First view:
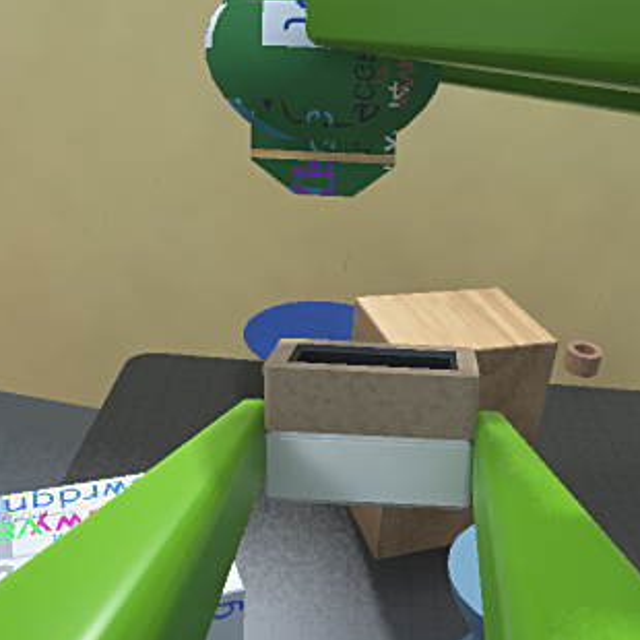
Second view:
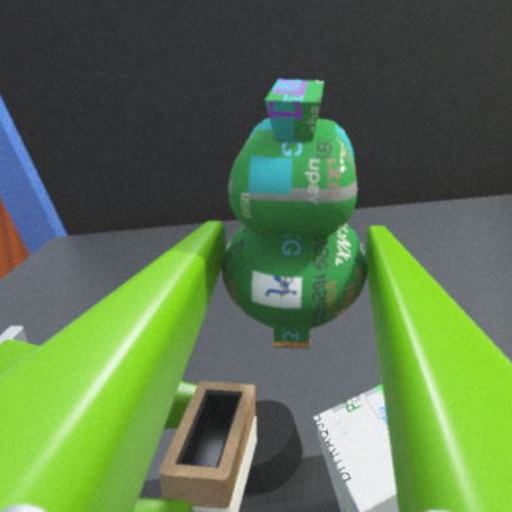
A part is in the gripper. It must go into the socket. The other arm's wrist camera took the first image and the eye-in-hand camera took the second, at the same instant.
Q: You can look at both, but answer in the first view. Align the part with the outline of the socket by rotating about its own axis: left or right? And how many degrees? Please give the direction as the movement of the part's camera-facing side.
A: 4° left

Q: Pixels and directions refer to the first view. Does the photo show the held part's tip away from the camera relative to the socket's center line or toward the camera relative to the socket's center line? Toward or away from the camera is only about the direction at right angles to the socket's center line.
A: Away

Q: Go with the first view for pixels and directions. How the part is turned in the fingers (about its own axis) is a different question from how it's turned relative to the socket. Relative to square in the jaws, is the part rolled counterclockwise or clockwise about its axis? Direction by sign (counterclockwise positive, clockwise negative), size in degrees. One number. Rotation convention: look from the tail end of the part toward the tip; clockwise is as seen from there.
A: -1
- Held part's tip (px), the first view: (324, 194)
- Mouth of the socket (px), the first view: (374, 356)
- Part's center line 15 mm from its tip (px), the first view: (325, 109)
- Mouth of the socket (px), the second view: (211, 424)
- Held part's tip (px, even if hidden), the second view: (294, 336)
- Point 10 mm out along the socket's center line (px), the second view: (209, 397)
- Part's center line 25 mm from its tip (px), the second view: (295, 260)
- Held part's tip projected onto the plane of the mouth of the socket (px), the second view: (294, 401)
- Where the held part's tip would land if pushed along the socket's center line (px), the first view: (322, 322)

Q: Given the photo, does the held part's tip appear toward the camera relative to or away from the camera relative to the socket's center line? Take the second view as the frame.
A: Away

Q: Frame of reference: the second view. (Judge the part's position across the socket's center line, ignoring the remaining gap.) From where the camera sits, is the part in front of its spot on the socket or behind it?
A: behind
